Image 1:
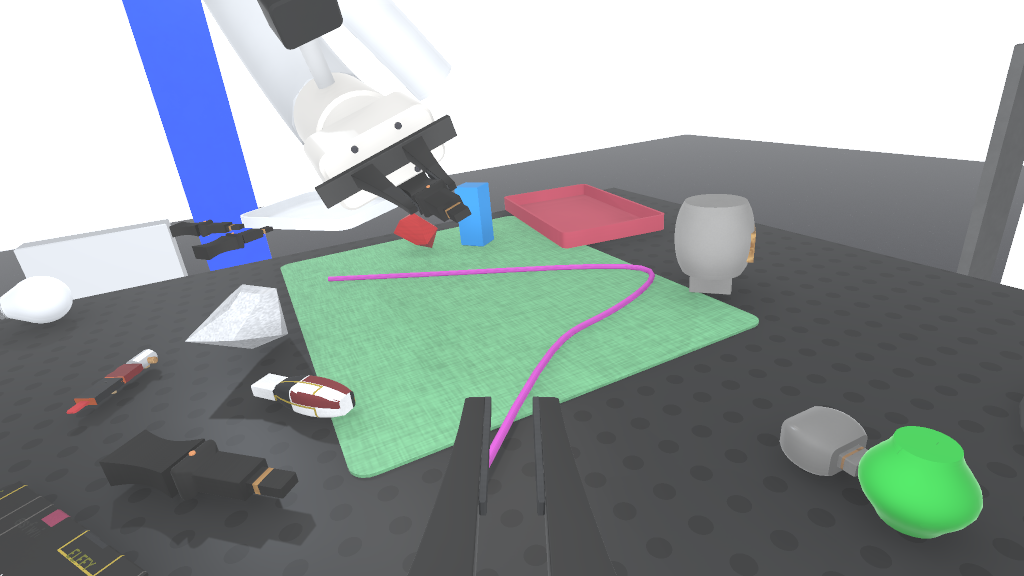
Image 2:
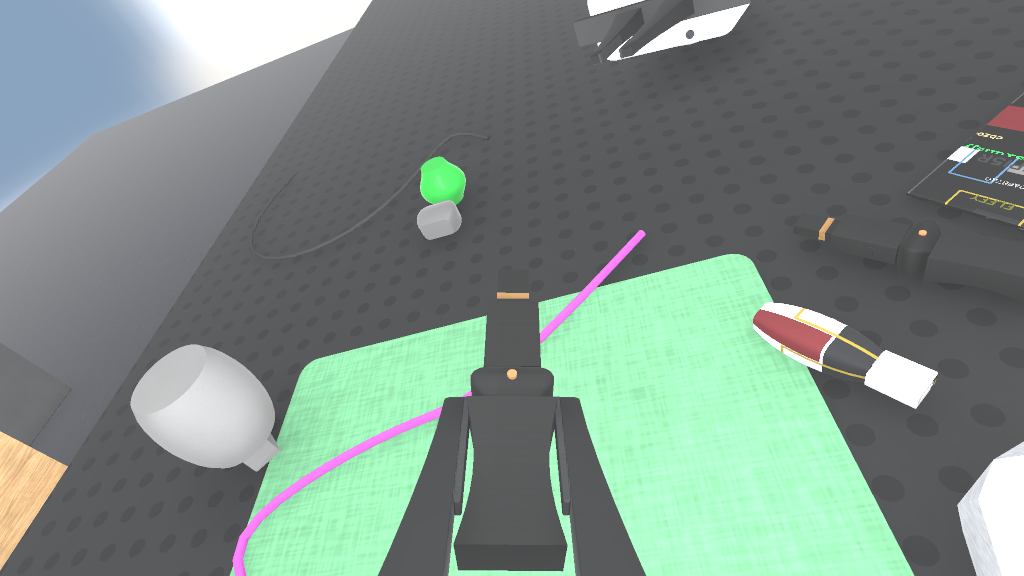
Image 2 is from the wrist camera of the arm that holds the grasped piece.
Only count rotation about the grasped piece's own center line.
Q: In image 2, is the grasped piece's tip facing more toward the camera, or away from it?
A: Away
